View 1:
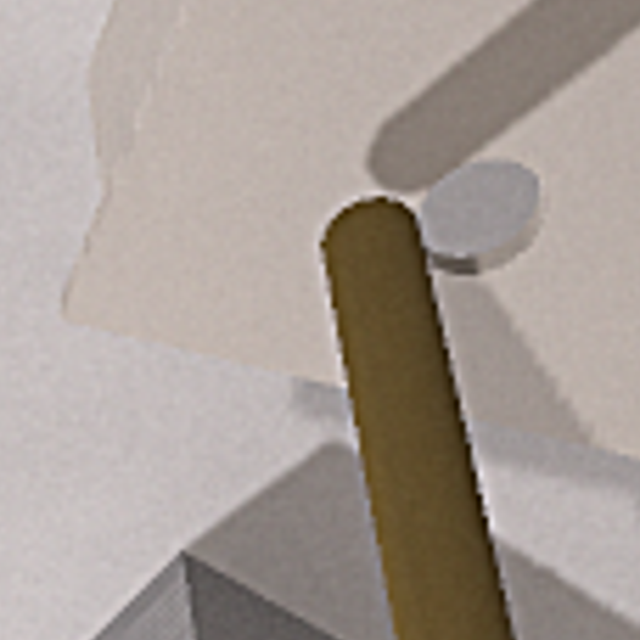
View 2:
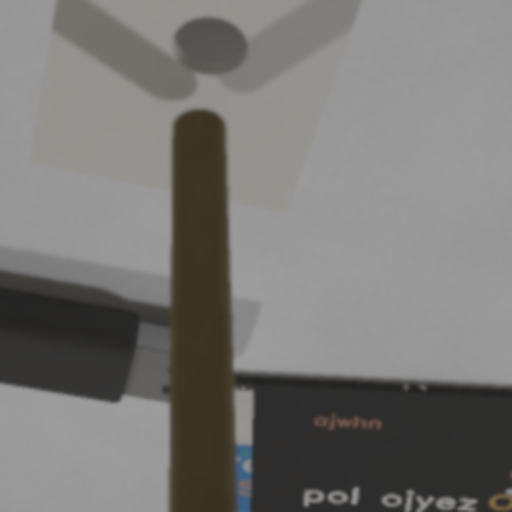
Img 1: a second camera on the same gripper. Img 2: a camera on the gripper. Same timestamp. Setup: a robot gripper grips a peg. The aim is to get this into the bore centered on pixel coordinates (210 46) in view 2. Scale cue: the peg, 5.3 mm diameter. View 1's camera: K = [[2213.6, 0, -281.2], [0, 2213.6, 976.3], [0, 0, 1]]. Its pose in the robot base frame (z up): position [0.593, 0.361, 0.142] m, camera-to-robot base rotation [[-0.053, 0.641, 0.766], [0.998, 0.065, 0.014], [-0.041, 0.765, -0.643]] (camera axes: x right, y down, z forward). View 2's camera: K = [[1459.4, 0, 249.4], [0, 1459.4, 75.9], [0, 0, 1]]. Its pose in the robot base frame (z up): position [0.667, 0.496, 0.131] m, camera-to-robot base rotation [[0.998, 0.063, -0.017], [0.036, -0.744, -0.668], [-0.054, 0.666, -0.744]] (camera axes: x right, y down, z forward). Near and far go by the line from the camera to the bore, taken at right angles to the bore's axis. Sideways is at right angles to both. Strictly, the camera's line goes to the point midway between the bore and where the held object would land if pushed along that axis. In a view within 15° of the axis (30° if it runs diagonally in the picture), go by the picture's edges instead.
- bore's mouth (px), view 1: (479, 218)
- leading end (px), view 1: (369, 238)
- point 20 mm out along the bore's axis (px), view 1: (549, 428)
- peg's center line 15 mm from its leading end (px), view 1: (407, 417)
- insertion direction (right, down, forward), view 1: [0.04, -0.77, 0.64]
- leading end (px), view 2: (199, 128)
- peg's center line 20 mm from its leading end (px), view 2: (201, 285)
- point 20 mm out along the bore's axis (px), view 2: (192, 196)
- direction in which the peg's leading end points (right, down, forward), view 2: [-0.03, -0.66, 0.75]
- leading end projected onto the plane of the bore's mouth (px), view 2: (202, 100)
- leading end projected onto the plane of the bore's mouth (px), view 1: (359, 199)
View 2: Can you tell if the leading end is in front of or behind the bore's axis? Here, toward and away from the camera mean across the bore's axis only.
behind
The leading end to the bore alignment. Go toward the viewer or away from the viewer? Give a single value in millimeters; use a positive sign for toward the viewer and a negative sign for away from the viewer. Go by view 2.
7.2
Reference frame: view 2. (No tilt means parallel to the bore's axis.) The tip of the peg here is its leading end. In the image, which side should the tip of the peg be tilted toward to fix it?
Right
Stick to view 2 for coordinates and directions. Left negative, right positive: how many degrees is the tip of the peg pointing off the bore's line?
-5°
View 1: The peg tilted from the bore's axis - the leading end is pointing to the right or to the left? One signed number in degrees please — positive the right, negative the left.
2
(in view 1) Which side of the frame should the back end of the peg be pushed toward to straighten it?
Right
